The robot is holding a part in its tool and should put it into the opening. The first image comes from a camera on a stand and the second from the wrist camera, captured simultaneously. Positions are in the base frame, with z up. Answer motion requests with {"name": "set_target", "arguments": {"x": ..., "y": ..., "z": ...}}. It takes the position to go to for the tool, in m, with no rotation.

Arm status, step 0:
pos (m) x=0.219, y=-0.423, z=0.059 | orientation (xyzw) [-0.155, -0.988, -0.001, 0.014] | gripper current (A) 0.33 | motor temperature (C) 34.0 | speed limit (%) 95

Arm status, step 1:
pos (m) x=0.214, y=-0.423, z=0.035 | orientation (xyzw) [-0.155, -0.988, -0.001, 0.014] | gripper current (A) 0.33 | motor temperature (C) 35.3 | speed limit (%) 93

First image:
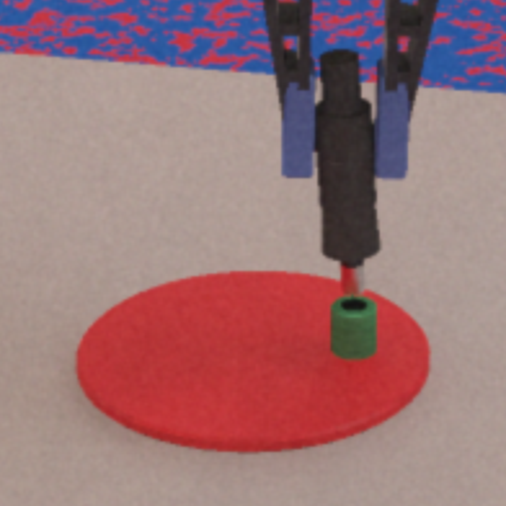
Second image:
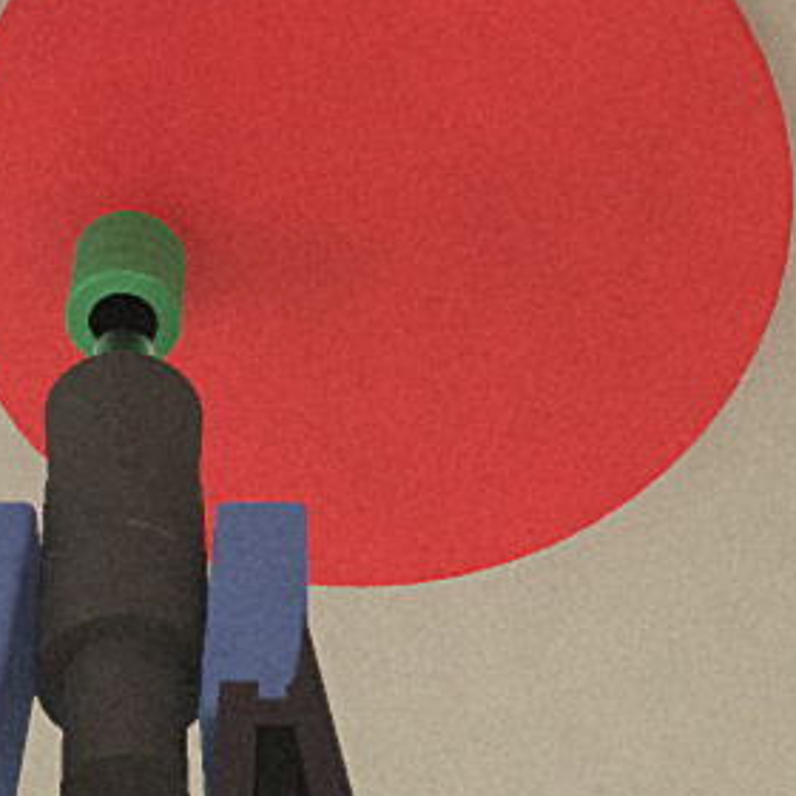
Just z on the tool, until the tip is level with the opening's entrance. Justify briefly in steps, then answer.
Now at x=0.214, y=-0.423, z=0.035
Move by x=0.000, y=0.000, z=-0.004
x: 0.214 + 0.000 = 0.214
y: -0.423 + 0.000 = -0.423
z: 0.035 - 0.004 = 0.031
Answer: {"name": "set_target", "arguments": {"x": 0.214, "y": -0.423, "z": 0.031}}
